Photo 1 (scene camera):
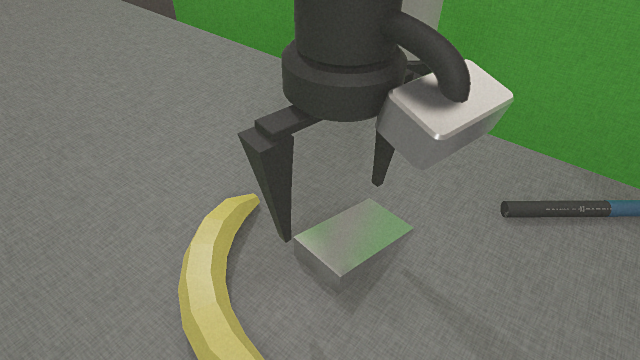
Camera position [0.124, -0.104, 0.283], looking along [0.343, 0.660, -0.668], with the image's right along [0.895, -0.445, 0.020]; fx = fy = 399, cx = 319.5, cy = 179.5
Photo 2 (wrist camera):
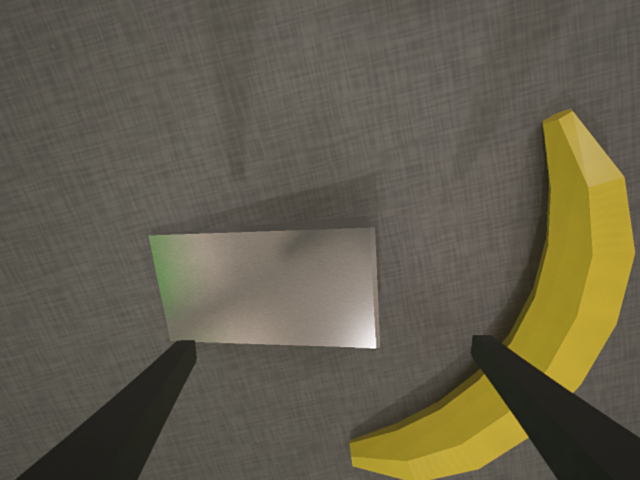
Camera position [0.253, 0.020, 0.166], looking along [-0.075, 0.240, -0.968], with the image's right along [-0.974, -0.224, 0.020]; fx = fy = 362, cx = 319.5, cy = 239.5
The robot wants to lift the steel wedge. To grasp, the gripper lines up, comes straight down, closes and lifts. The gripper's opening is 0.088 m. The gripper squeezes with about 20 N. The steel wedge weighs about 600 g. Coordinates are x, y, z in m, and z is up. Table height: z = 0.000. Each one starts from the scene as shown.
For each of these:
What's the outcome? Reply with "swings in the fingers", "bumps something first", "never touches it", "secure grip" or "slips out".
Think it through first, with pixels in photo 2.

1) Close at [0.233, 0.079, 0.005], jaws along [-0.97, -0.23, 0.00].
Open fingertips: [232, 282] and [418, 279]
Their height above the table: 0.005 m
Way in: a finger hits the steel wedge at [229, 279].
Answer: bumps something first

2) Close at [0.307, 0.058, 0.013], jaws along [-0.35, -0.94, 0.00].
Open fingertips: [122, 288] and [220, 116]
Their height above the table: 0.013 m
Way in: clear.
Between the pads: nothing. They close 0.008 m short of it.
Answer: never touches it
